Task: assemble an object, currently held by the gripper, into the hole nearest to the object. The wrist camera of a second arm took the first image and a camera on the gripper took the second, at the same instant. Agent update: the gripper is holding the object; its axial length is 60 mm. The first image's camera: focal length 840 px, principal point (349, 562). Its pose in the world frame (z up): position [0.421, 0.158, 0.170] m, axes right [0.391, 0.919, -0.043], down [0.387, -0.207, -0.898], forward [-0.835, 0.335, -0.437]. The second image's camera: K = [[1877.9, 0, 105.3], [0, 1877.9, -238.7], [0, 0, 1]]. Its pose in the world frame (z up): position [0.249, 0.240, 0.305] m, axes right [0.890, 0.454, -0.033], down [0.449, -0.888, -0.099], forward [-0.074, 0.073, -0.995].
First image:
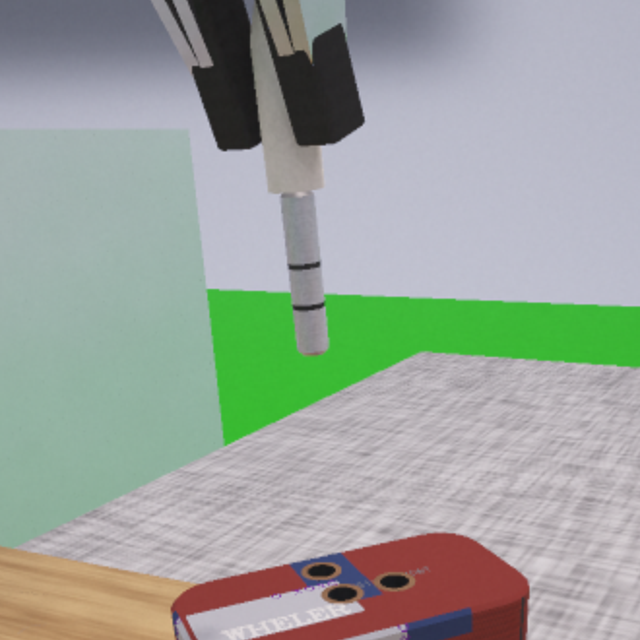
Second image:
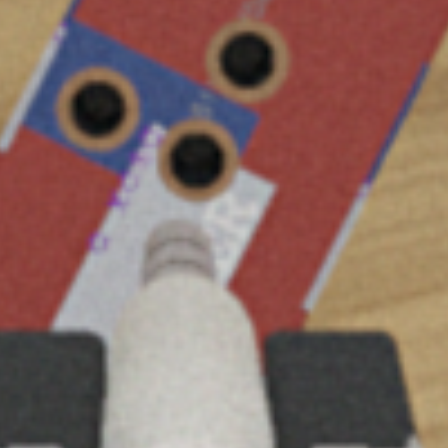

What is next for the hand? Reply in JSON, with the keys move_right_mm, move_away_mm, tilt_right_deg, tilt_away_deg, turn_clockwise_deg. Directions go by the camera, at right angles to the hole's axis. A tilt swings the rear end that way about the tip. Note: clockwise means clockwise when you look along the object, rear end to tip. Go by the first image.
{"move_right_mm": 3.2, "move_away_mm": -0.3, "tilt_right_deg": 2, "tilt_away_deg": 3, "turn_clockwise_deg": 0}
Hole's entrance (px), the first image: (342, 593)
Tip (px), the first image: (313, 353)
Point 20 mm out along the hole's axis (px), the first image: (338, 512)
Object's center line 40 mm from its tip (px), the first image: (289, 127)
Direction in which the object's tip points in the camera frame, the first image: [0.08, 0.87, 0.49]
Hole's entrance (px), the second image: (197, 160)
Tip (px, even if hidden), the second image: (178, 251)
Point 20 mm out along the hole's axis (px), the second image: (200, 181)
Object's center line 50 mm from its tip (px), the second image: (186, 438)
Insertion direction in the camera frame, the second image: [0.03, 0.10, 0.99]
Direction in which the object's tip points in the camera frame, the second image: [0.03, 0.03, 1.00]
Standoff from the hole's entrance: 54 mm
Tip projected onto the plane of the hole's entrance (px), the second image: (175, 177)
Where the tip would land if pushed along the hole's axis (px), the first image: (328, 594)
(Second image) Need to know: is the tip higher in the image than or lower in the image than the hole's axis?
Lower
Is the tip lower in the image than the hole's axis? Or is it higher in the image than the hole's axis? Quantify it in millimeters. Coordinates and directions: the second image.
Lower, 2 mm
